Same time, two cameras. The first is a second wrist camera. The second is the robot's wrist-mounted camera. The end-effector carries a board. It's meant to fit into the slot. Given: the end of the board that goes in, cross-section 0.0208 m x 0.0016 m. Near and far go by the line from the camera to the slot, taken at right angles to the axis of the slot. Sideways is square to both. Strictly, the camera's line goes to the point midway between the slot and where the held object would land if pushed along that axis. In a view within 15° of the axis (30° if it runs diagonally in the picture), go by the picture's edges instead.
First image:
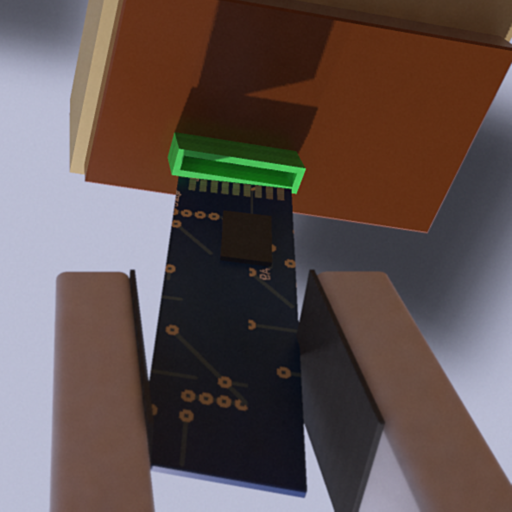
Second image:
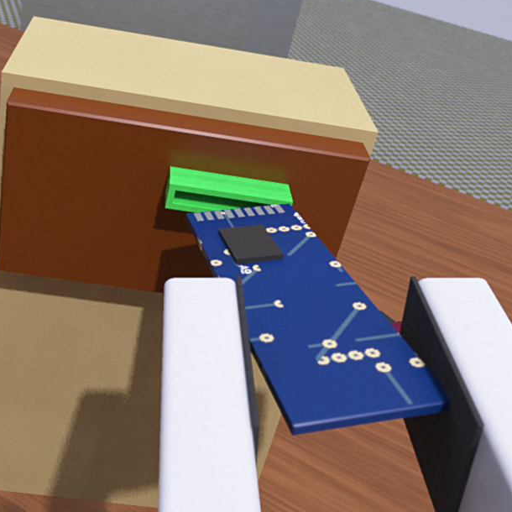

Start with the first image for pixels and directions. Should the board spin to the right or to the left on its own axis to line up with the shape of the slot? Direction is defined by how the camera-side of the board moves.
right
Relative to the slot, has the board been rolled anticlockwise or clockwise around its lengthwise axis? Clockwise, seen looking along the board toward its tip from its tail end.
anticlockwise
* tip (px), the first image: (233, 185)
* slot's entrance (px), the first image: (238, 171)
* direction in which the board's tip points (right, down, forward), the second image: [-0.20, -0.37, 0.91]
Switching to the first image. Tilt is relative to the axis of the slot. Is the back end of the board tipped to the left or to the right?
left
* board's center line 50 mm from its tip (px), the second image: (340, 365)
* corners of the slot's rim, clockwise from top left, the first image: (183, 155), (297, 173), (292, 187), (179, 170)
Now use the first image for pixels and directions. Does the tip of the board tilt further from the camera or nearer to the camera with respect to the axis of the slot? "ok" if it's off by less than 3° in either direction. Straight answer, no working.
ok
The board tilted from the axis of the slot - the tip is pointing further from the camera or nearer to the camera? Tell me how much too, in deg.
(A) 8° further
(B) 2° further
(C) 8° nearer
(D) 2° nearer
D
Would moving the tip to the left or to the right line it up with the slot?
right
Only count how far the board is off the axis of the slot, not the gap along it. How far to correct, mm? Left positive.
-1.7 mm
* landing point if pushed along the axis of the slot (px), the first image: (230, 175)
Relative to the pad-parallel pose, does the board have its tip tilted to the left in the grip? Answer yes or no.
no
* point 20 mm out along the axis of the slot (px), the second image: (235, 264)
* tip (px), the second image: (238, 211)
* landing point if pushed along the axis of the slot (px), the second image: (236, 201)
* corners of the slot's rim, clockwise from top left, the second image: (175, 190), (285, 206), (281, 219), (172, 203)
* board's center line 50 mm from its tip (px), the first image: (223, 409)
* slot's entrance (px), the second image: (228, 205)
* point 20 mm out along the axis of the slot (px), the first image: (261, 230)
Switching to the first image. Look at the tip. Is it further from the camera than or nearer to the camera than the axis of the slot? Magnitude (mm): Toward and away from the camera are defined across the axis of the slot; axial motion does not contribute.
further, 0.1 mm
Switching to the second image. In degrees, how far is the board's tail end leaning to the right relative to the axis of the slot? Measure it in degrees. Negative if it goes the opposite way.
12
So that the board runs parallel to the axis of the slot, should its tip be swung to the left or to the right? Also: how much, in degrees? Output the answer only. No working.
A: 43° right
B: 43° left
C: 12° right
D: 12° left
C
